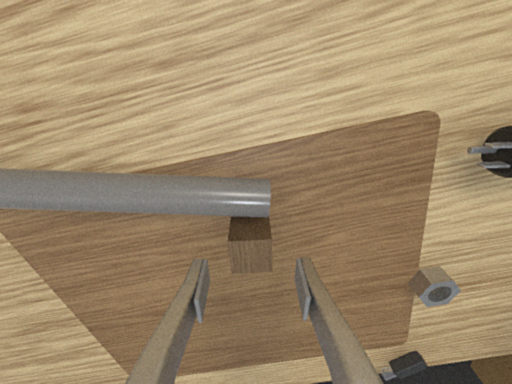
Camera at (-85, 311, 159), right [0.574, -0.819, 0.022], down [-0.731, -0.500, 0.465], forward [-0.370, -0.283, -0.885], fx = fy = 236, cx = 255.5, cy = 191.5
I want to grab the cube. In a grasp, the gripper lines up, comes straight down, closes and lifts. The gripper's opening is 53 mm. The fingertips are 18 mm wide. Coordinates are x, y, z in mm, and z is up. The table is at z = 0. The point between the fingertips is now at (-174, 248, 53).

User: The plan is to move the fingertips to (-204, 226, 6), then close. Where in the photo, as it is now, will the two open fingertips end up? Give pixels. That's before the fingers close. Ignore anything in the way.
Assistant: (222, 259) and (283, 258)

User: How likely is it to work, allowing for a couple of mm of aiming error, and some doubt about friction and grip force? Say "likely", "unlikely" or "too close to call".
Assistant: too close to call
